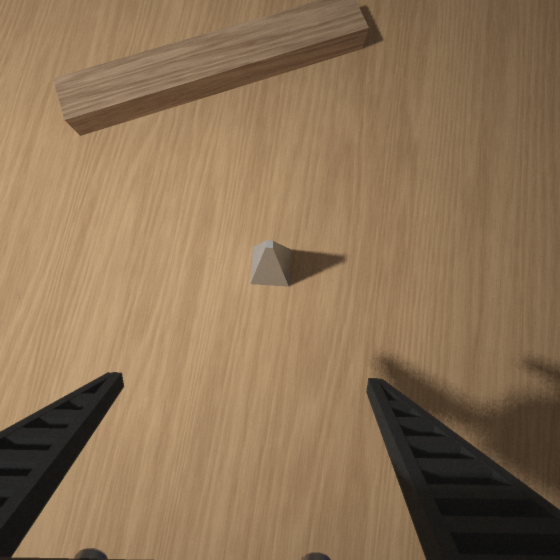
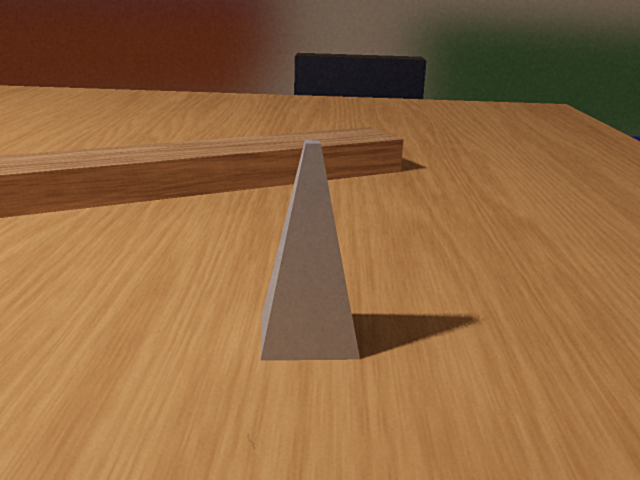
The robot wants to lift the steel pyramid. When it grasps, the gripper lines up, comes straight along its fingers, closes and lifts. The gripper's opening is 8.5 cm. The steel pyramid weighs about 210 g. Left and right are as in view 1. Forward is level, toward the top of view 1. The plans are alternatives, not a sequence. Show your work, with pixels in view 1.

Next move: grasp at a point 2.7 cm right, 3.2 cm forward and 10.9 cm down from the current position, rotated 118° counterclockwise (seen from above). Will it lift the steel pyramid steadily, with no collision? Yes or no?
Open fingertips: (271, 259) and (327, 368)
Their height above the table: 3.9 cm
Way in: a finger hits the steel pyramid at (276, 243).
Answer: No

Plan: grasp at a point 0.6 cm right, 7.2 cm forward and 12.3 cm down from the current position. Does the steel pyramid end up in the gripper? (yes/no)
Open fingertips: (213, 259) and (325, 262)
Their height above the table: 2.5 cm
Way in: clear.
The fingers overlap it by 1.7 cm from their tips.
Width at the pads: 2.1 cm
Once gripped, the pads press on it about 10° from head-on.
Weight: about 210 g
Center of mass: (270, 261)
The pads can hold that.
Answer: yes

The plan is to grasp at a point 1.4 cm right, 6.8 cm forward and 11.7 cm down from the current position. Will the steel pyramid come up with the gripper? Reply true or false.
Open fingertips: (223, 262) and (338, 265)
Their height above the table: 3.1 cm
Way in: clear.
The fingers overlap it by 1.1 cm from their tips.
Width at the pads: 1.9 cm
Once gripped, the pads press on it about 10° from head-on.
Weight: about 210 g
Center of mass: (270, 261)
The pads can hold that.
Answer: true

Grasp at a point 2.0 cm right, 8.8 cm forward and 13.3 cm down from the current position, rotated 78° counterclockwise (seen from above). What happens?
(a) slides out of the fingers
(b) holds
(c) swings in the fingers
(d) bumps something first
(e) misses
Open fingertips: (275, 295) and (299, 195)
Their height above the table: 1.5 cm
Way in: clear.
The fingers overlap it by 1.0 cm from their tips.
They meet a corner or a slope.
That's too steep for friction to hold.
Answer: a

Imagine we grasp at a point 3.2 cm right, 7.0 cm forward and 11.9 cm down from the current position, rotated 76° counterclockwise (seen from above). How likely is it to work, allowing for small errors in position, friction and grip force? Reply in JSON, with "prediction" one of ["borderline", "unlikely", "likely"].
Open fingertips: (290, 318) and (318, 210)
Their height above the table: 2.9 cm
Way in: clear.
Between the pads: nothing. They close 1.7 cm to the side of it.
Answer: {"prediction": "unlikely"}

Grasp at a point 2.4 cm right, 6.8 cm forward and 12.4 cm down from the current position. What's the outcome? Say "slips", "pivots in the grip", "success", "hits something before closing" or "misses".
Open fingertips: (237, 265) and (349, 268)
Their height above the table: 2.5 cm
Way in: clear.
The fingers overlap it by 1.3 cm from their tips.
Width at the pads: 2.2 cm
Once gripped, the pads press on it about 15° from head-on.
Weight: about 210 g
Center of mass: (270, 261)
The pads can hold that.
Answer: success
